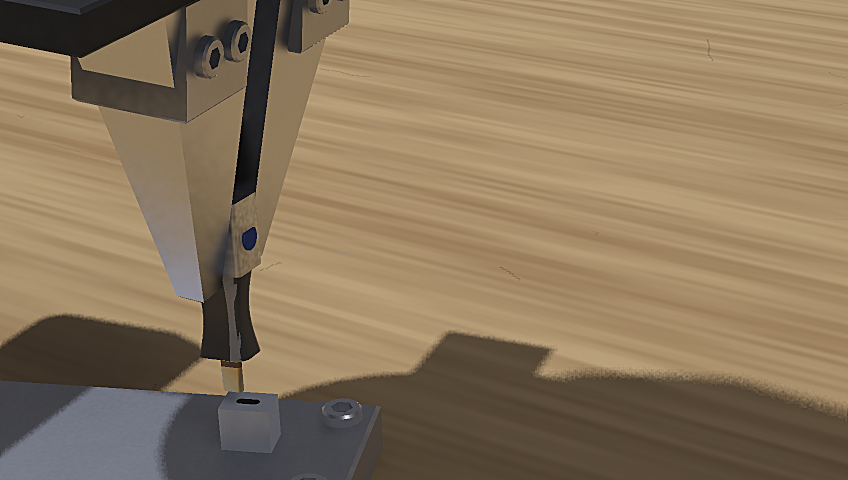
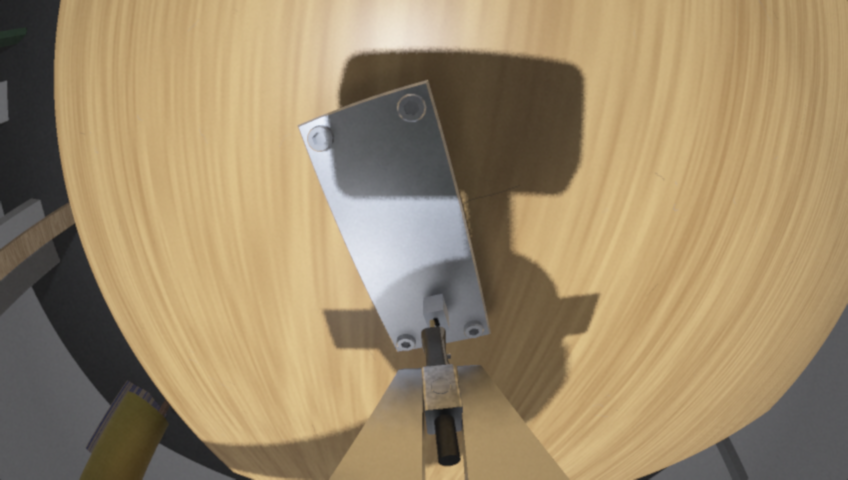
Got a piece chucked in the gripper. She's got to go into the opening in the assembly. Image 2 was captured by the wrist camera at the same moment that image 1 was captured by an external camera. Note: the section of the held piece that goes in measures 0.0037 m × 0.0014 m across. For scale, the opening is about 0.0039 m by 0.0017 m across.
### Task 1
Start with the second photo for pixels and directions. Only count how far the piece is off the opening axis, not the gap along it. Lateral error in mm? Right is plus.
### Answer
-1.4 mm

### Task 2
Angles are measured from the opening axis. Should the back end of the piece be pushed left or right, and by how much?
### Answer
Left, 4°

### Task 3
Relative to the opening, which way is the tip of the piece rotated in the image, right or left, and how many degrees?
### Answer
Left, 4 degrees

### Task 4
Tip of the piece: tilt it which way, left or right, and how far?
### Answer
4° to the right

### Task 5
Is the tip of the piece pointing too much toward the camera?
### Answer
No

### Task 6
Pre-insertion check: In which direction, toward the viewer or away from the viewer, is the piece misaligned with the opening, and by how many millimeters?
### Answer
Toward the viewer, 1.6 mm

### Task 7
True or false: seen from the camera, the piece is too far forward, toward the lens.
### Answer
True

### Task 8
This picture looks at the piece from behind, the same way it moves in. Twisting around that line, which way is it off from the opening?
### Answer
Clockwise.

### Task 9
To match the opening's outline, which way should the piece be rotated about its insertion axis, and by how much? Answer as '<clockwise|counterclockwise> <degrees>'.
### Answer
counterclockwise 12
